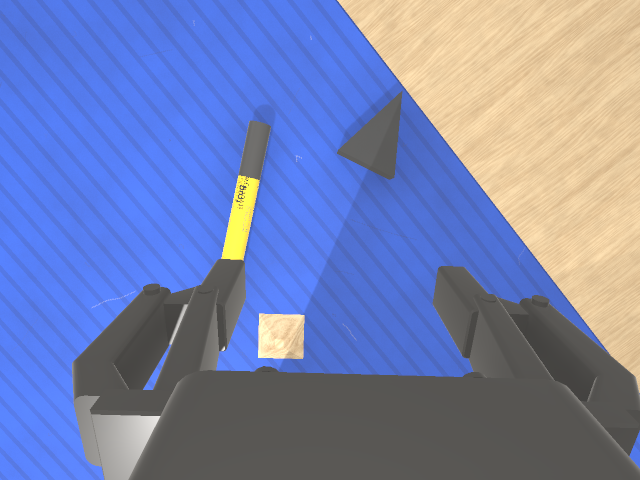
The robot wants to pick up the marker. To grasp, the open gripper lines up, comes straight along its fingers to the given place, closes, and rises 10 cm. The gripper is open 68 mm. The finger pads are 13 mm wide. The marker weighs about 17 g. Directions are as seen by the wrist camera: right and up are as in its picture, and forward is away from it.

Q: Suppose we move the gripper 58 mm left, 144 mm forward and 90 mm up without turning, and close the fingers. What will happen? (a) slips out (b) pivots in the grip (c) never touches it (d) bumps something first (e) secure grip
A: e
